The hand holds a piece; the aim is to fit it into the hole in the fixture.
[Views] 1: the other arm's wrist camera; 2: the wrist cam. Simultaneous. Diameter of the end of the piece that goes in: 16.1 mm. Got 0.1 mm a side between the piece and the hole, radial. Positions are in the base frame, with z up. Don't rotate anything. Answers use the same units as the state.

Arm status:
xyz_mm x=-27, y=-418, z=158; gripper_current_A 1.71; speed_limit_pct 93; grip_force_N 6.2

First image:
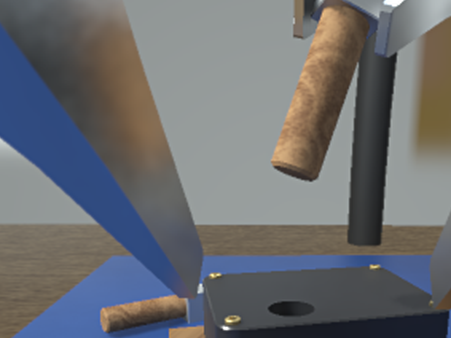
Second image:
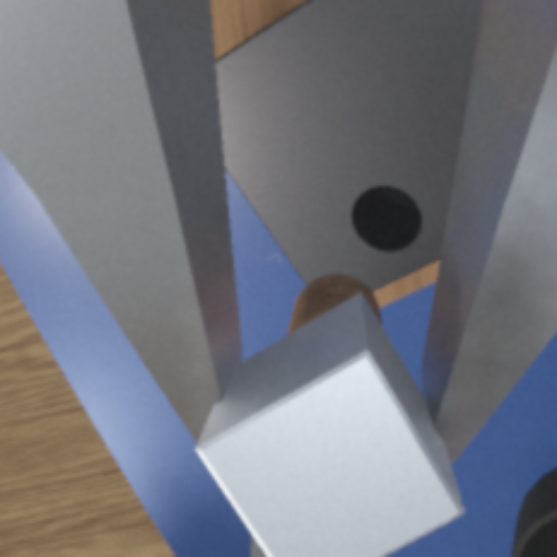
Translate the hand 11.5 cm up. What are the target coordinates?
x=-27, y=-418, z=273
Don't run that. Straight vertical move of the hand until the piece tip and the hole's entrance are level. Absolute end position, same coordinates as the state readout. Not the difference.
x=-27, y=-418, z=112
